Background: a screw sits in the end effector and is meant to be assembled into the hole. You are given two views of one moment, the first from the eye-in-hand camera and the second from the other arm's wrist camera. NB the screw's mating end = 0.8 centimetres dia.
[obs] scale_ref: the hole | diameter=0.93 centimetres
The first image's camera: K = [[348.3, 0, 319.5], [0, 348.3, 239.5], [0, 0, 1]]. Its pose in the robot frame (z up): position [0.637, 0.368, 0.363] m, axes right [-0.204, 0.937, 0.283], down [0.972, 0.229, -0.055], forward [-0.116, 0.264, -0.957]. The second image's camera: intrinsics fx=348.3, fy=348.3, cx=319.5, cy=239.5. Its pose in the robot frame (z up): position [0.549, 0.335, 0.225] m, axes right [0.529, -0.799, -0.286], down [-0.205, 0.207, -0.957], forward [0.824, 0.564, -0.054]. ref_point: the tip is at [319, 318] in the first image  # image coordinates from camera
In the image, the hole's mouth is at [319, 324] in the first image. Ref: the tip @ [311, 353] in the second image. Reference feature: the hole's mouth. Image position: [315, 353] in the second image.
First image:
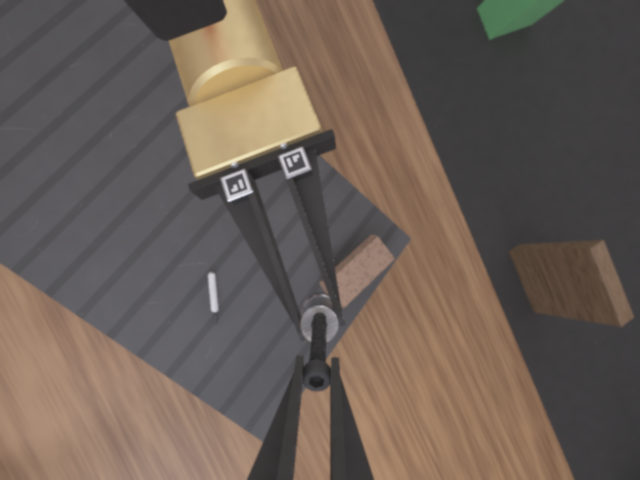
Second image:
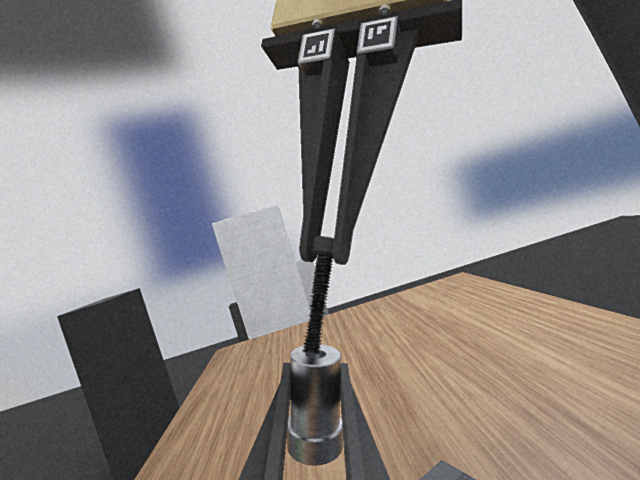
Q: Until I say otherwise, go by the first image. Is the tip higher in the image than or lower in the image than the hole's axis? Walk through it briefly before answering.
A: Tip at [319, 318], hole at [319, 324]
Gap along the axis ≈ 2.1 mm
Pushed straight in, it lands at [319, 317]
Its miss has a component of 7.8 px toward the top of the picture
Scale that way ≈ 1.76 px/mm
Offset = 7.8 / 1.76 = 4.4 mm
Final answer: higher
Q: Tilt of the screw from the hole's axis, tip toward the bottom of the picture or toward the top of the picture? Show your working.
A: Tip at [319, 318]
30 mm back along its center line: [318, 352]
If it were straight, that would be at [319, 332]
The difference has a component of 21.4 px toward the bottom of the picture
At about 2.09 px/mm, that's 21.4 / 2.09 = 10.2 mm
Its tail end leans asin(10.2 / 30) = 20° that way, so its tip points toward the top of the picture
Final answer: up
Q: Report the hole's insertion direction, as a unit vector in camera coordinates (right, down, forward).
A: [0.01, 0.00, 1.00]
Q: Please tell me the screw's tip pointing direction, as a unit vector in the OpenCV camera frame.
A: [0.03, -0.35, 0.94]
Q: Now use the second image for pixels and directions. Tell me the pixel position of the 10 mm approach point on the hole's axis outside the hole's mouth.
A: [315, 331]
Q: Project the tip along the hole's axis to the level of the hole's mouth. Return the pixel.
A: [311, 358]
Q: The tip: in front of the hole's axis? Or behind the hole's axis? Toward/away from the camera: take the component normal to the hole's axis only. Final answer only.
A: in front
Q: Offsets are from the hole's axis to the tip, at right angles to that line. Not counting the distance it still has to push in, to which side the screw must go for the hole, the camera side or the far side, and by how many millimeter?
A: To the far side, 4.0 mm.
